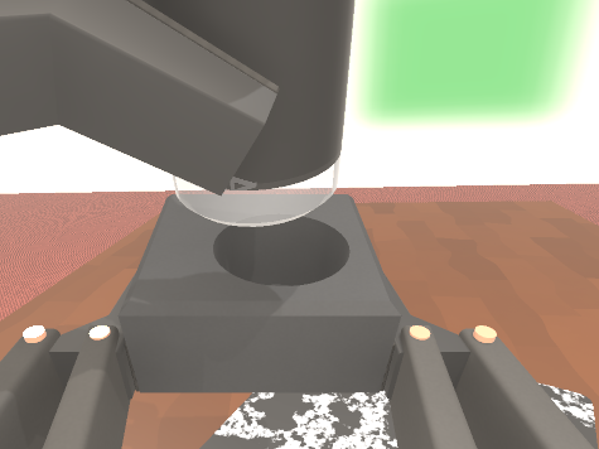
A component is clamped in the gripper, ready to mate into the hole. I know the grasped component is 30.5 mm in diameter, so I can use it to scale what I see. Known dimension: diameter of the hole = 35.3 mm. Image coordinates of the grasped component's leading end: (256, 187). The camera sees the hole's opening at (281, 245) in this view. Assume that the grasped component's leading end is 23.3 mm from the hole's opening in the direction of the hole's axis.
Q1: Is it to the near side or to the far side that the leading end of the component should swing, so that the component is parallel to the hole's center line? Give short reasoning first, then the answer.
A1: Leading end at (256, 187)
20 mm back along its center line: (249, 71)
If it were straight, that would be at (256, 68)
The difference has a component of 2.3 px to the near side
At about 1.21 px/mm, that's 2.3 / 1.21 = 1.9 mm
Its rear end leans asin(1.9 / 20) = 5° that way, so its leading end points to the far side
Answer: Near side

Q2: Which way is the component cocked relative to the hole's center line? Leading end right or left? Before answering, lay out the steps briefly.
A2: Leading end at (256, 187)
20 mm back along its center line: (249, 71)
If it were straight, that would be at (256, 68)
The difference has a component of 6.2 px left
At about 6.31 px/mm, that's 6.2 / 6.31 = 1.0 mm
Its rear end leans asin(1.0 / 20) = 3° that way, so its leading end points right
Answer: Right

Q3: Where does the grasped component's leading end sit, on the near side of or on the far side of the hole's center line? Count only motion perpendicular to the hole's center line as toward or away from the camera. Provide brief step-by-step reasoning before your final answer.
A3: Leading end at (256, 187), hole at (281, 245)
Gap along the axis ≈ 23.3 mm
Pushed straight in, it lands at (257, 285)
Its miss has a component of 39.9 px to the near side
Scale that way ≈ 2.3 px/mm
Offset = 39.9 / 2.3 = 17.3 mm
Answer: Near side

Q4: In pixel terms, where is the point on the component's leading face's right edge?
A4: (326, 184)

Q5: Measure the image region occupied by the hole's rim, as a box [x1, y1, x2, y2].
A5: [213, 214, 349, 285]

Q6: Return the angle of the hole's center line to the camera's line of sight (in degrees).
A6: 59°

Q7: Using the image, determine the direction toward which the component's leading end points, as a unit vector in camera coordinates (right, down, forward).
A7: [0.05, 0.72, 0.70]

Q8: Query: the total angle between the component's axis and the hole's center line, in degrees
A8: 6°
